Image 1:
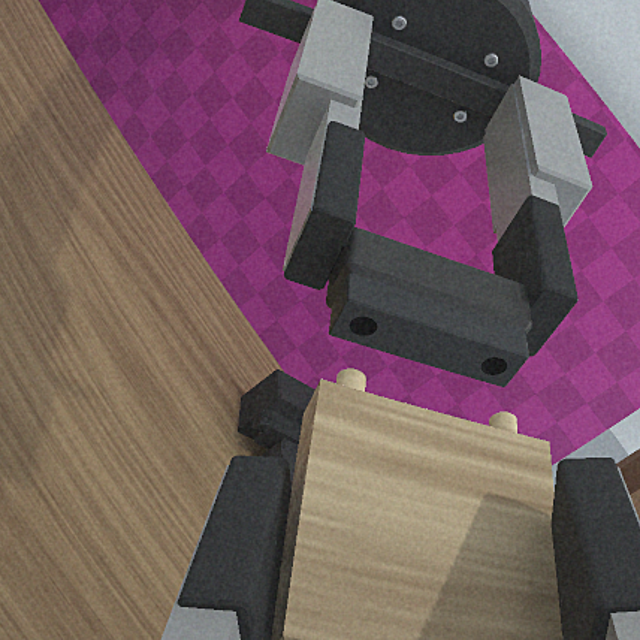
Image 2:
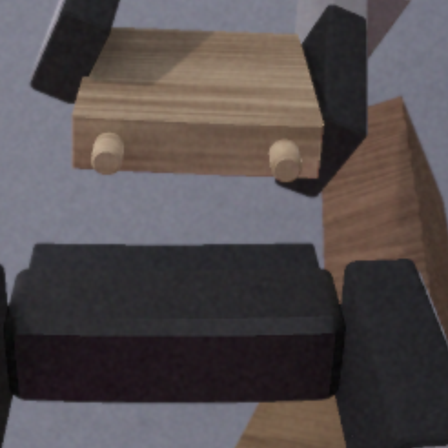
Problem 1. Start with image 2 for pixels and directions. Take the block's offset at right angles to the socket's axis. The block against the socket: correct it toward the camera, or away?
away
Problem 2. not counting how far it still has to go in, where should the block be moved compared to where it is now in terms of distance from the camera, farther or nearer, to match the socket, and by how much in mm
farther, 8.1 mm
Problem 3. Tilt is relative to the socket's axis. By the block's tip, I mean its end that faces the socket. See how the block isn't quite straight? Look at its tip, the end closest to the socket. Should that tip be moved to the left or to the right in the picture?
Right
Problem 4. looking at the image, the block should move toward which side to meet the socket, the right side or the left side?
the left side
